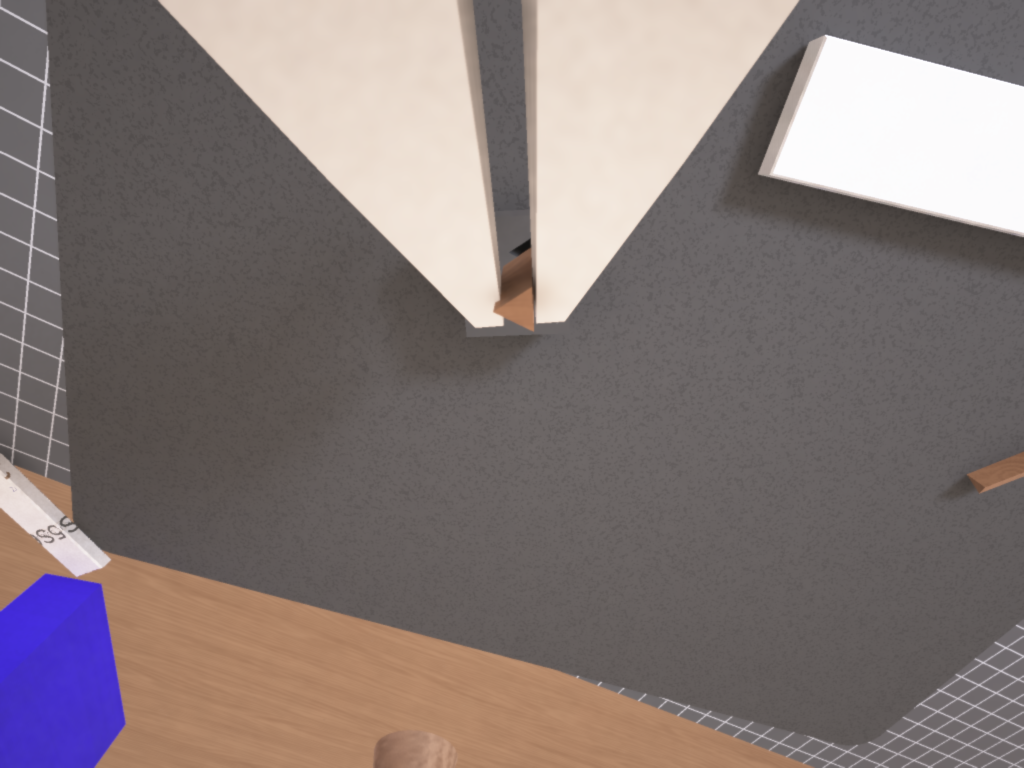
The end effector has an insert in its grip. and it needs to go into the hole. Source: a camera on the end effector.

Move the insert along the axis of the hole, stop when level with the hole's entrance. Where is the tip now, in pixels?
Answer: (523, 250)

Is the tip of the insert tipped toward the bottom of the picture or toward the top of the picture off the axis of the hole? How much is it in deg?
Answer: up, 2 deg

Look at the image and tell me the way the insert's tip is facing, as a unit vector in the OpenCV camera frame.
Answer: [0.02, -0.46, 0.89]

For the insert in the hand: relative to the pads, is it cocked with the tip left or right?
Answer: right

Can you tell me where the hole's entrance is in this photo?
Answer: (527, 251)

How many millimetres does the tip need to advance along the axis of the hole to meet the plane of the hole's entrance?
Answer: Hard to tell from nearly end-on: roughly 10 to 25 mm. A side view would settle it.

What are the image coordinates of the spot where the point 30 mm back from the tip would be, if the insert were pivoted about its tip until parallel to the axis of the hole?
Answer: (520, 296)

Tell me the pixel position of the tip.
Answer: (522, 265)

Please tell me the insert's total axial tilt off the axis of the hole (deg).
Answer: 2 deg
